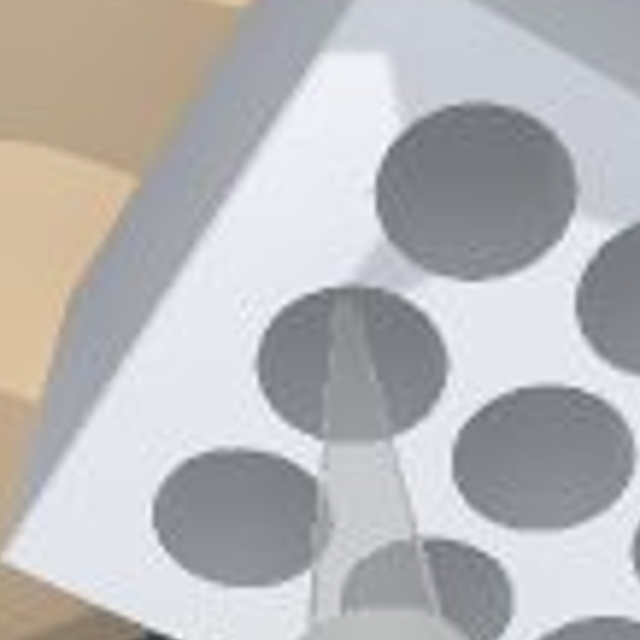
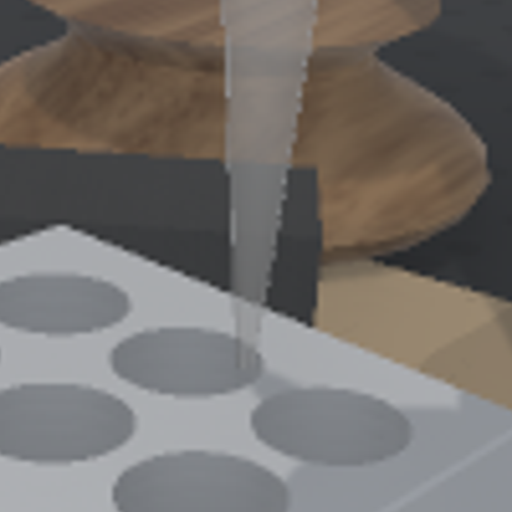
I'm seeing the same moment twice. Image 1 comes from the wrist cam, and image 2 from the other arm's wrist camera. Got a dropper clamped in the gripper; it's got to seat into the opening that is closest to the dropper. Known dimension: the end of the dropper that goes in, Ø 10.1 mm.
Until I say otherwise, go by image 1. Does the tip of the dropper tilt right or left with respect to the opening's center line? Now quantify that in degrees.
Left, 3.8°

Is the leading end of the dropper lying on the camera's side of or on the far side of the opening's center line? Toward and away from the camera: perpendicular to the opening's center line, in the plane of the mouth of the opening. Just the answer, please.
Camera's side
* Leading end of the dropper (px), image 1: (345, 308)
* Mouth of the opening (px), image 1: (352, 367)
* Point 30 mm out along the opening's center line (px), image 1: (347, 589)
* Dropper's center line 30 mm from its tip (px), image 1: (365, 525)
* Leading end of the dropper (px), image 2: (244, 364)
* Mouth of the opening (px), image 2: (187, 360)
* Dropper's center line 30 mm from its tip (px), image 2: (262, 115)
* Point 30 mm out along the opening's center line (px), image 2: (204, 105)
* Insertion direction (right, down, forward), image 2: [-0.10, 0.93, 0.36]
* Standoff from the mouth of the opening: 0.0002 m
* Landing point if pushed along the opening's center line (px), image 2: (244, 365)
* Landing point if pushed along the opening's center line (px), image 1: (345, 306)
